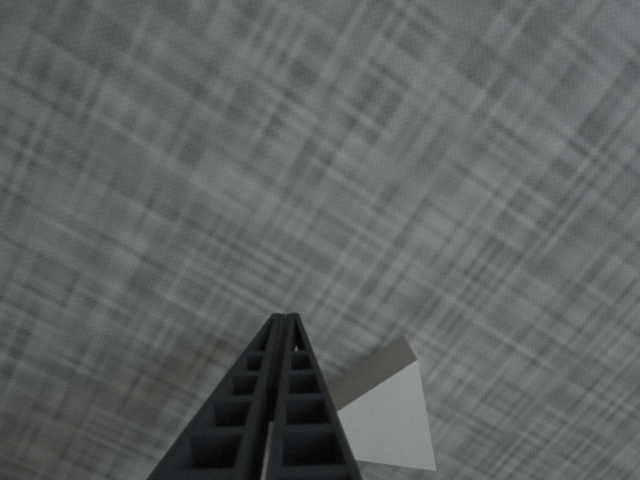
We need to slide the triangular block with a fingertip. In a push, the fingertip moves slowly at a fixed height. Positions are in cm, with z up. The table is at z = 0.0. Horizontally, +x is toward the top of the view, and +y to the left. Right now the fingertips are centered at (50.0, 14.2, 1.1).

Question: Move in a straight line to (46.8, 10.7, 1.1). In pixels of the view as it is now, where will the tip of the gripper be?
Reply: (375, 398)

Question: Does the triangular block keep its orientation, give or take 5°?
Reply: No.

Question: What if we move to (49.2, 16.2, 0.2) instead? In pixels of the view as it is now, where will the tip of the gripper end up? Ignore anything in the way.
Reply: (238, 334)
